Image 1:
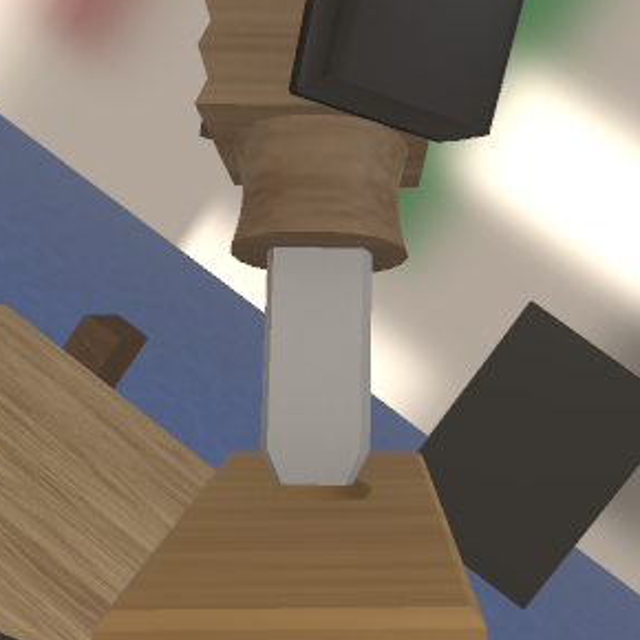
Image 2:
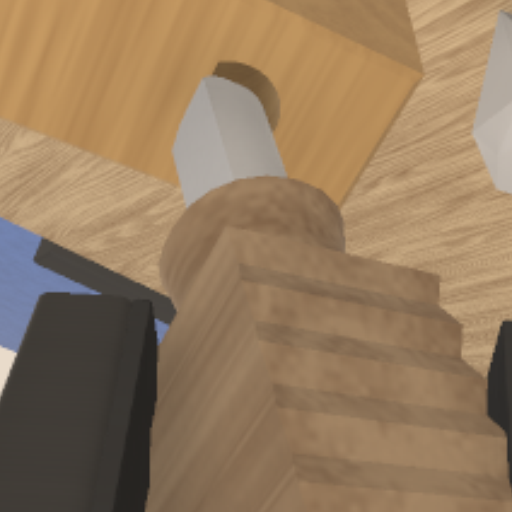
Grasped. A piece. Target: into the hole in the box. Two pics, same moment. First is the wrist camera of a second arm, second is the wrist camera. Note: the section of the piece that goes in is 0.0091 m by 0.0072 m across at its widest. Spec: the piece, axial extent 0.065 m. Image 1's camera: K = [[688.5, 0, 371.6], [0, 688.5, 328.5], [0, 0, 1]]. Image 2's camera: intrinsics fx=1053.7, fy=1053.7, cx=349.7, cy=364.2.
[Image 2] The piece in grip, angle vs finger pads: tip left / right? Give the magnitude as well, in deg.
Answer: 16° left

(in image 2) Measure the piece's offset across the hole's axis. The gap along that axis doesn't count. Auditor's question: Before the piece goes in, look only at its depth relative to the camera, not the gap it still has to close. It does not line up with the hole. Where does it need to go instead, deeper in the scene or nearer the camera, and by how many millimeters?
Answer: Deeper in the scene, 1 mm

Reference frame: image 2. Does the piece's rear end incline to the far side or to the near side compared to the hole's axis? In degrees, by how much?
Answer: 5° to the far side

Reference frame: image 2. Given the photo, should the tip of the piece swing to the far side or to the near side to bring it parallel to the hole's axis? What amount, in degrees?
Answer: 5° to the far side

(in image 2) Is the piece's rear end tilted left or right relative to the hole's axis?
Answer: right

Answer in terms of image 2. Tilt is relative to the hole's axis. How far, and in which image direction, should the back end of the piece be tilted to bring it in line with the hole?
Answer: 11° to the left
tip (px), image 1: (314, 483)
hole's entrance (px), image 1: (316, 489)
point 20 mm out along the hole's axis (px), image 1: (315, 256)
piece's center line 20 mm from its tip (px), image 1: (319, 250)
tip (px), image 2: (209, 106)
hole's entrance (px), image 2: (229, 108)
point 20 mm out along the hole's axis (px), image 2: (226, 240)
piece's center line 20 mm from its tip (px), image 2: (254, 257)
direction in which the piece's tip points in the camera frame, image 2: [-0.26, -0.75, 0.61]
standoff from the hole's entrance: 1 mm
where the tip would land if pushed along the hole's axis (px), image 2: (209, 99)
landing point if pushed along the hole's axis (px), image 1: (314, 496)
